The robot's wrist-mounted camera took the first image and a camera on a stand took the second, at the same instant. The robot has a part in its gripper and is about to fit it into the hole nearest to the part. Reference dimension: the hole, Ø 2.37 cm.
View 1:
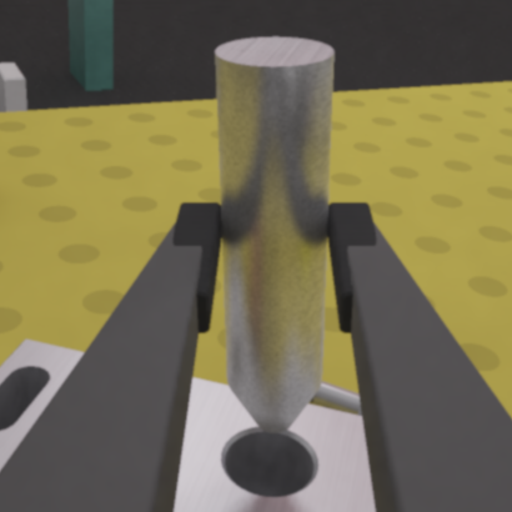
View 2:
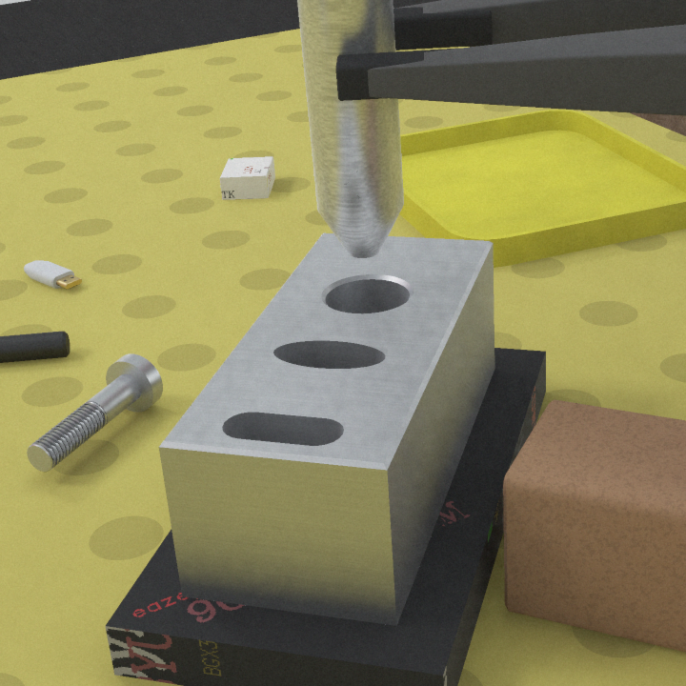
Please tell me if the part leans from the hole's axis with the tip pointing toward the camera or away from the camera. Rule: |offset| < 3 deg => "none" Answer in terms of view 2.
away

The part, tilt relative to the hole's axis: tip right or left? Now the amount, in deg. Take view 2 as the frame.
0 deg

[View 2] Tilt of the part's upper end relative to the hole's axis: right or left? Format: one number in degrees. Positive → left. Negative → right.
0
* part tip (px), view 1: (274, 420)
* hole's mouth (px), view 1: (269, 459)
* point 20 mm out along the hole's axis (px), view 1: (277, 400)
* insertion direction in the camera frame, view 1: [-0.09, 0.88, 0.46]
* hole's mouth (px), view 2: (367, 293)
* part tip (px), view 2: (364, 250)
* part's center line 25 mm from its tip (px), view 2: (357, 167)
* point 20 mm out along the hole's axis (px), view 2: (362, 227)
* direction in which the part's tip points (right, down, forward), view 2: [0.07, 0.84, 0.54]
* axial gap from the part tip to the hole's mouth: 13 mm
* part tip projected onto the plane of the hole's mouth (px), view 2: (366, 293)
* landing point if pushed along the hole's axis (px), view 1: (269, 459)
